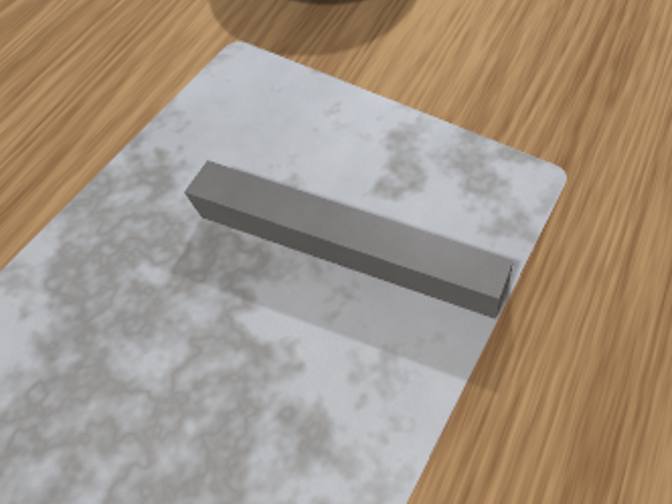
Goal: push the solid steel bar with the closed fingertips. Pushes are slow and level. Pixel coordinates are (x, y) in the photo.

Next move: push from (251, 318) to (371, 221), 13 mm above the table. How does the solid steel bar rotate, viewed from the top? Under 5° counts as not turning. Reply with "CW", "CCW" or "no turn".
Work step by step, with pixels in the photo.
In the photo, it goes mostly right.
The center of mass is at (348, 237).
The push's line passes through the center of mass.
Pushing right, through the center of mass, slides it with almost no turn.
Answer: no turn
